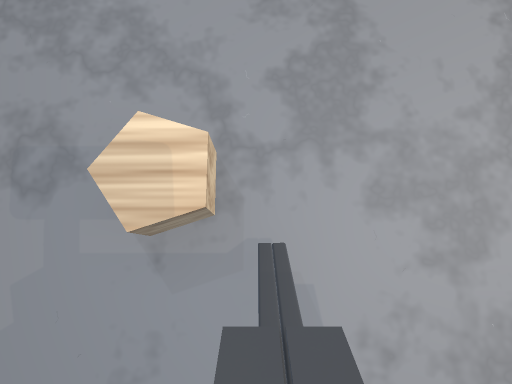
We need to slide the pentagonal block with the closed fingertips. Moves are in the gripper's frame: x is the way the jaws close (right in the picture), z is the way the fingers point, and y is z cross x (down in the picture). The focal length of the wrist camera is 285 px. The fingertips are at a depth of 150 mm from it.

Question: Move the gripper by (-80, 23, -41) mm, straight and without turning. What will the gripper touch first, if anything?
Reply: Nothing

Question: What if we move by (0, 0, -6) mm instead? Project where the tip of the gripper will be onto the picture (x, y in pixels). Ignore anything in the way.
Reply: (272, 258)
